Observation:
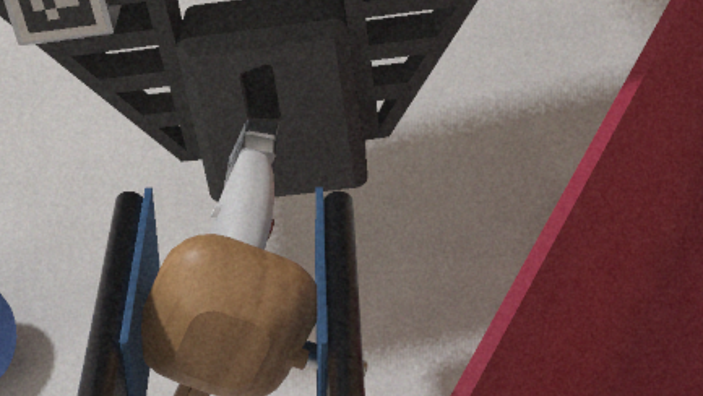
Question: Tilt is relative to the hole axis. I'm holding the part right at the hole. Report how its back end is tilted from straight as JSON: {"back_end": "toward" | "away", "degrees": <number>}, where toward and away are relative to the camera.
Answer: {"back_end": "toward", "degrees": 3}

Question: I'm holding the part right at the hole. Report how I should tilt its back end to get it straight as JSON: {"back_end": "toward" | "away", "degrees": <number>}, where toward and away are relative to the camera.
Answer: {"back_end": "away", "degrees": 3}

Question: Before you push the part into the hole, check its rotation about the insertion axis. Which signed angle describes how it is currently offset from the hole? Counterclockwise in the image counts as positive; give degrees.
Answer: -31°

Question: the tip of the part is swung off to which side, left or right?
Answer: right

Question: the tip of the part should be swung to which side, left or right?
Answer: left

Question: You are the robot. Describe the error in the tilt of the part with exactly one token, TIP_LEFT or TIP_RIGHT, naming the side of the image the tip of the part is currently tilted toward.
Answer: TIP_RIGHT

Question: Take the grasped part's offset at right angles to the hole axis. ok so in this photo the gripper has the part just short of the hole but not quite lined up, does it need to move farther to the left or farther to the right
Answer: farther to the right

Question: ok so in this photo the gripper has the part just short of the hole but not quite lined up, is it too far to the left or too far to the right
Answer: too far to the left

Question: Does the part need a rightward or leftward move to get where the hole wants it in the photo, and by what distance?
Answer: Rightward, 1 mm
